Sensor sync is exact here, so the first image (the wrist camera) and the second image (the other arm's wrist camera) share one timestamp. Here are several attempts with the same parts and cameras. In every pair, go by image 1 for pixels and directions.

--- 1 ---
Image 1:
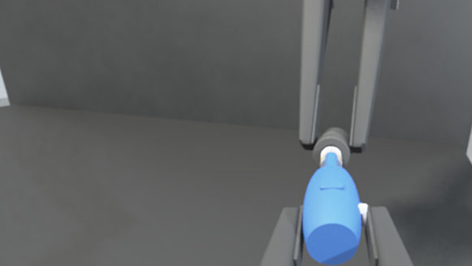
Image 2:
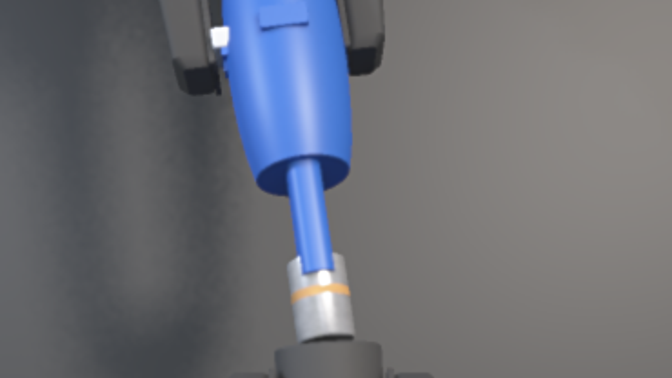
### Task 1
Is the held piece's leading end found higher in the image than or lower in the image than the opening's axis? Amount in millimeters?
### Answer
0.1 mm higher

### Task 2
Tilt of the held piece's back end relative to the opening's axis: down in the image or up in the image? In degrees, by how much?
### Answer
8.2 degrees down

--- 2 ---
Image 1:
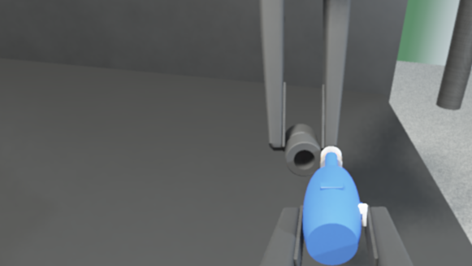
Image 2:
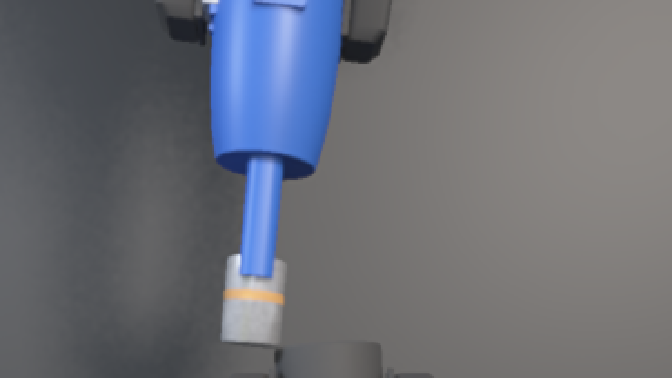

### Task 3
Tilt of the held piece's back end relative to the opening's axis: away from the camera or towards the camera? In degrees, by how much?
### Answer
3.3 degrees towards

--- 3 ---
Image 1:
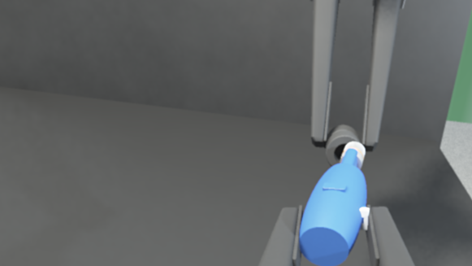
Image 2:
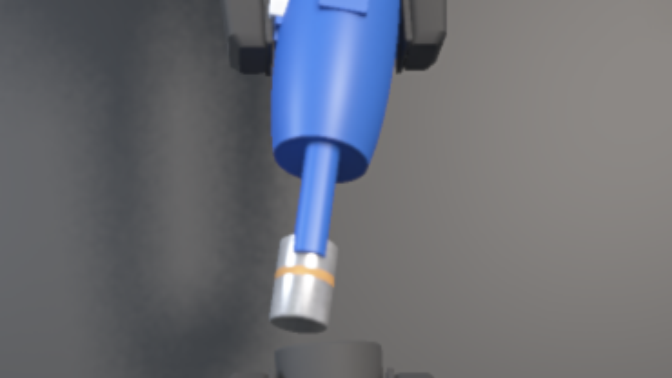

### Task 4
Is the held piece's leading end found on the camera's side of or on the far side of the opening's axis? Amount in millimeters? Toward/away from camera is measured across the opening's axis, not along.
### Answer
1.3 mm to the camera's side

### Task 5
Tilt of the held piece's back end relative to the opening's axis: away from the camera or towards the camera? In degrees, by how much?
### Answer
7.8 degrees away

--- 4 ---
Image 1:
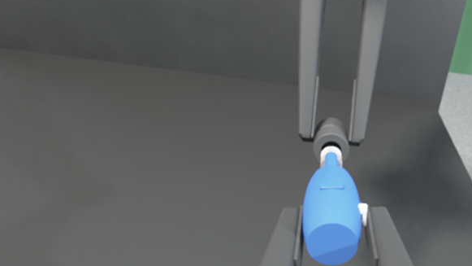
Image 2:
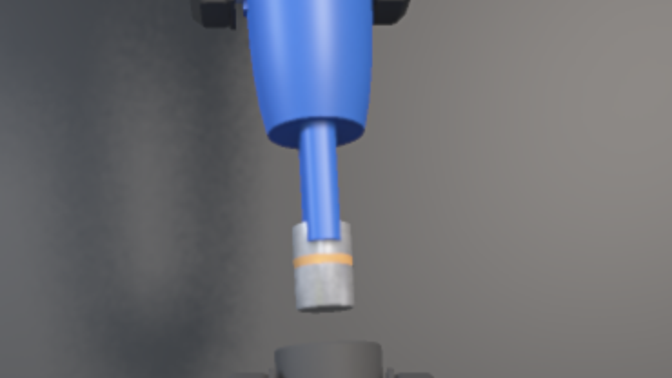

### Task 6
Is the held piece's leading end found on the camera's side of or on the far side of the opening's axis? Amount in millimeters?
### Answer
0.0 mm

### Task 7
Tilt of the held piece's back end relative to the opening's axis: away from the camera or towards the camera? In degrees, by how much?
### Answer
0.0 degrees

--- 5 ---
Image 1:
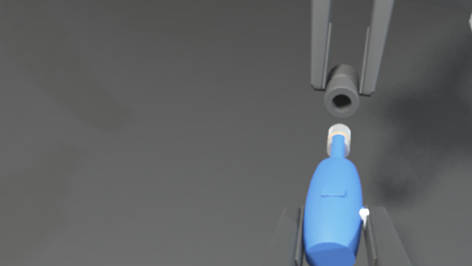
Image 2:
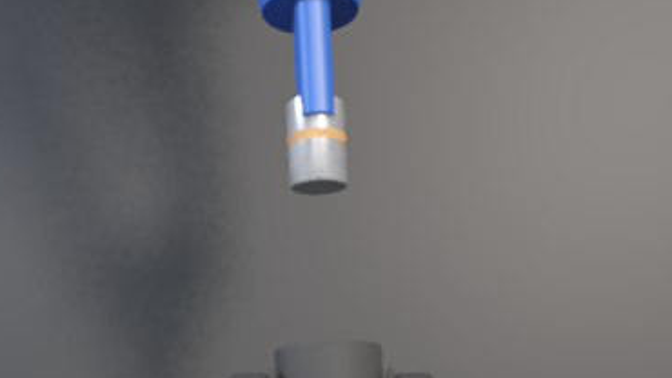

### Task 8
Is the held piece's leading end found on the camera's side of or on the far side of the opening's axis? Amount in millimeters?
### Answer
0.0 mm

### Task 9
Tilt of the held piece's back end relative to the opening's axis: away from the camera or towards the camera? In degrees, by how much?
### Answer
0.1 degrees towards

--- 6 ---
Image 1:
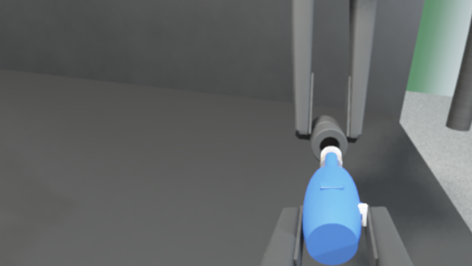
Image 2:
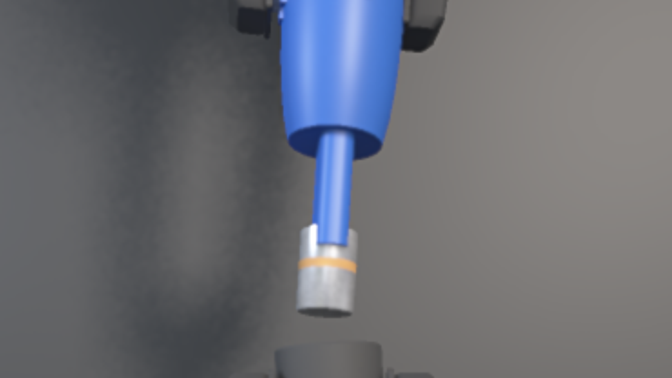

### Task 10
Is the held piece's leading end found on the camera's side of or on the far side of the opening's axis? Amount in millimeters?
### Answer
2.1 mm to the far side

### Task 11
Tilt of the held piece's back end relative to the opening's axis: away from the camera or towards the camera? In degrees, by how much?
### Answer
0.1 degrees away
